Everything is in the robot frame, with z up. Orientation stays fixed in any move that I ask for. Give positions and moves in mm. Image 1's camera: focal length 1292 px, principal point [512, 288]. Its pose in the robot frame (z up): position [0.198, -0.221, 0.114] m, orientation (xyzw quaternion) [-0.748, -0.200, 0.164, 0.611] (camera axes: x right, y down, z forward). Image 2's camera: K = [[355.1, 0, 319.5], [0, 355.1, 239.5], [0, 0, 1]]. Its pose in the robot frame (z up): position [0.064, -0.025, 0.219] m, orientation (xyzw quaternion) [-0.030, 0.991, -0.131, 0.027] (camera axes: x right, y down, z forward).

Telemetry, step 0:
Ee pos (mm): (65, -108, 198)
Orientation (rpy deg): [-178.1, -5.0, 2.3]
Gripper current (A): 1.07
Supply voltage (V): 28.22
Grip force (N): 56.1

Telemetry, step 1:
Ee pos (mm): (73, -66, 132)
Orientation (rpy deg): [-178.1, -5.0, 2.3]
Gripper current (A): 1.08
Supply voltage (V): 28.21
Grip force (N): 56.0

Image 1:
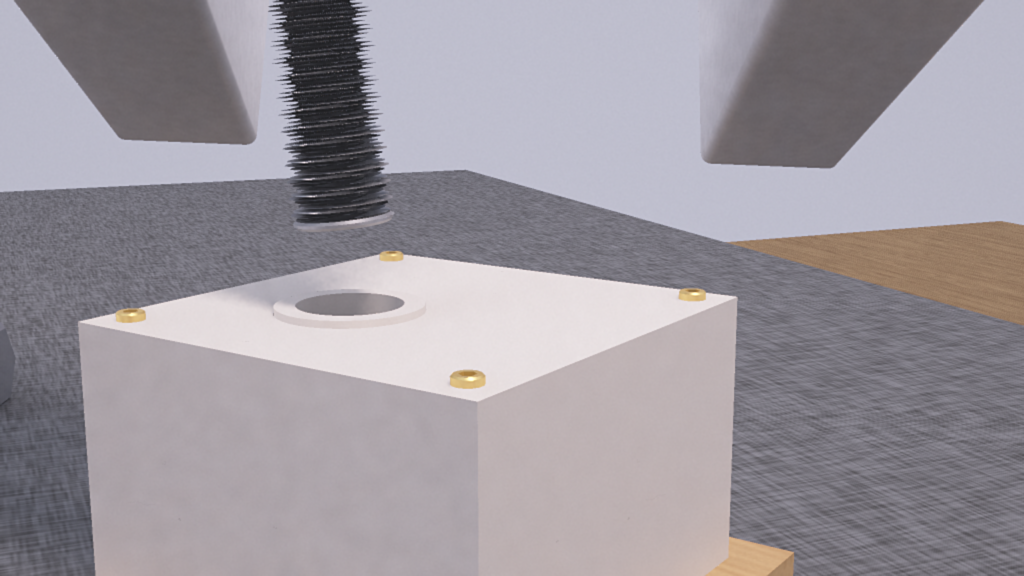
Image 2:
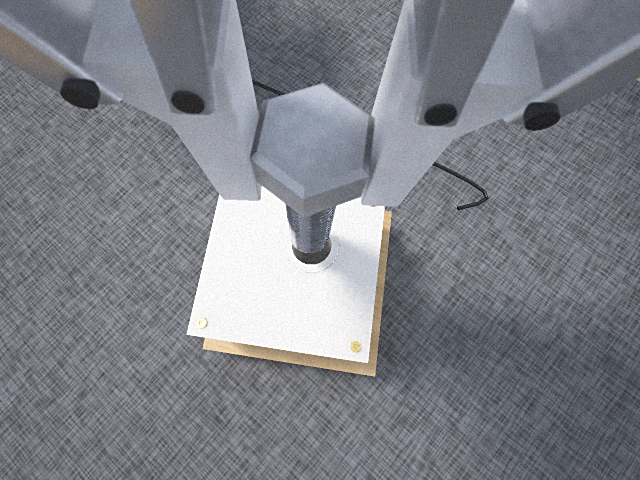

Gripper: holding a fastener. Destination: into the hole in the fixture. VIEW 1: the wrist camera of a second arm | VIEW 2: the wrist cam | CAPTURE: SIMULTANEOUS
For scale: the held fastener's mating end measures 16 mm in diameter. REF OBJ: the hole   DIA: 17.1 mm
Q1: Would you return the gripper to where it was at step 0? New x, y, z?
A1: (65, -108, 198)

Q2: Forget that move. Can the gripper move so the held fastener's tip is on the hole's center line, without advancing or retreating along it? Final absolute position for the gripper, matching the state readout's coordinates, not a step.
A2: (73, -65, 132)
